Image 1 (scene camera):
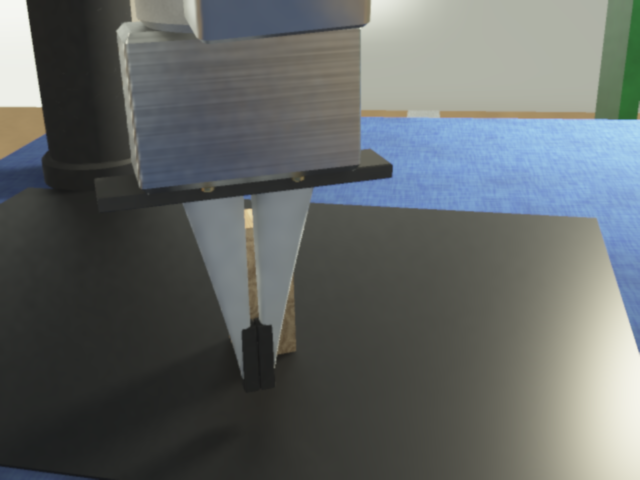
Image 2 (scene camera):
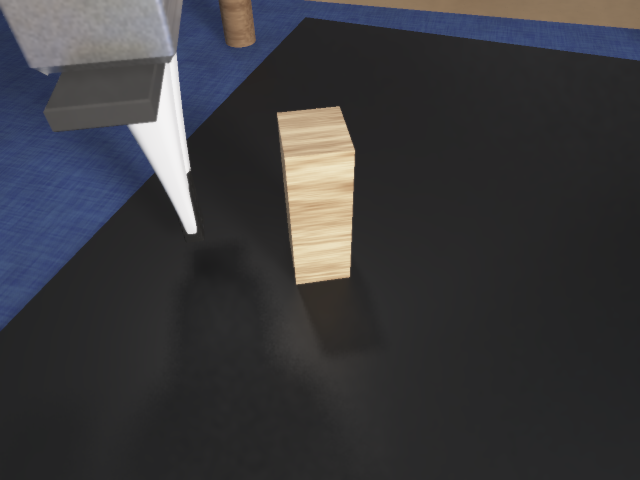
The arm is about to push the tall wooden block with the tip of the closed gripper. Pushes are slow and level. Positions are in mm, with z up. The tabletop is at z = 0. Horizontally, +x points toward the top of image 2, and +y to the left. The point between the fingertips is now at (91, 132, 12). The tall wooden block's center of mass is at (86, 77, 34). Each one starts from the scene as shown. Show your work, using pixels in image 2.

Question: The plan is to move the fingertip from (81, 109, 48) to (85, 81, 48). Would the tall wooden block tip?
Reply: Center of mass: (316, 201)
Path: (231, 184) to (304, 176)
The push is 48 mm up, and the edge of the base is 12 mm past the center of mass.
Tipping takes table friction over about 0.2, and most tables have more.
Answer: Yes

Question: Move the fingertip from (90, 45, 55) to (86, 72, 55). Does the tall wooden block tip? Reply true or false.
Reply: Center of mass: (316, 201)
Path: (397, 151) to (327, 159)
The push is 55 mm up, and the edge of the base is 12 mm past the center of mass.
Tipping takes table friction over about 0.2, and most tables have more.
Answer: true

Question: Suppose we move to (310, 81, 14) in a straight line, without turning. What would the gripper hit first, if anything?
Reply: Path of the gripper's tip: (195, 231) to (313, 25)
Height above the table: 12 mm to 14 mm
Nothing is in the way.
Answer: Nothing
